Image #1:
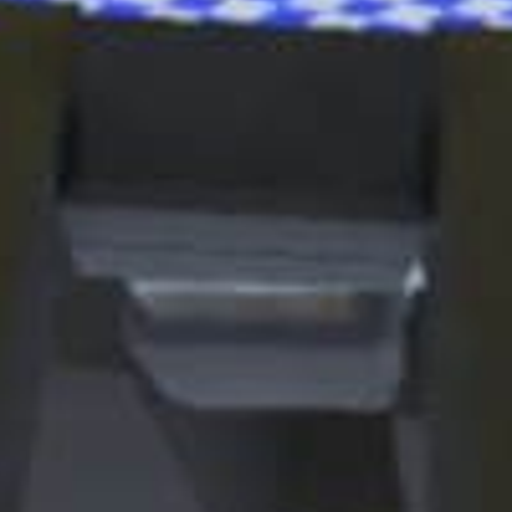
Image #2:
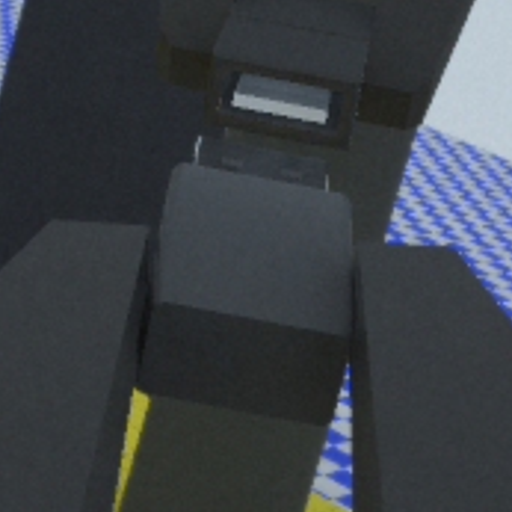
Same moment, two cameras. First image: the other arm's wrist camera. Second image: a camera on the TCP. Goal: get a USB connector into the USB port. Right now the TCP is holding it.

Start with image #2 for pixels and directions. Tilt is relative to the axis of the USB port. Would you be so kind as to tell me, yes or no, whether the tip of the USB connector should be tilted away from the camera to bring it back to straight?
No
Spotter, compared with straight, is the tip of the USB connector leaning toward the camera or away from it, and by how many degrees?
Away from the camera, 3.2°
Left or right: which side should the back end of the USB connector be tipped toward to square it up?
Left
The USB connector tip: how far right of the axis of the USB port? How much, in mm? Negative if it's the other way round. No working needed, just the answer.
0
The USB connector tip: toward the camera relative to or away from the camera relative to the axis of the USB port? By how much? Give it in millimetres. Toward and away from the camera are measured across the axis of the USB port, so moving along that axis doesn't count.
0 mm
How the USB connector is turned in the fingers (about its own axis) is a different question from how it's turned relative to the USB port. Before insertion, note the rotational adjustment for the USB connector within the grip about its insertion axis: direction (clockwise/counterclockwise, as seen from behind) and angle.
Counterclockwise, 7.4°
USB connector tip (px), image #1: (243, 246)
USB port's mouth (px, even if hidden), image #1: (246, 202)
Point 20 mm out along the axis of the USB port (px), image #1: (243, 249)
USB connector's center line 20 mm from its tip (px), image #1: (268, 303)
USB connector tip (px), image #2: (258, 170)
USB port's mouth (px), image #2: (280, 102)
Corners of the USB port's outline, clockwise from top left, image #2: (224, 69), (344, 92), (336, 135), (217, 112)
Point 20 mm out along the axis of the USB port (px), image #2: (257, 175)
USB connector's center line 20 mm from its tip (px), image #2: (252, 253)
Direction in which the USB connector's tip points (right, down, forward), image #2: [0.00, -0.20, 0.98]
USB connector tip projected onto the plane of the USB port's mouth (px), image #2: (280, 102)
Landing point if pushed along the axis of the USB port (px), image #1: (246, 201)
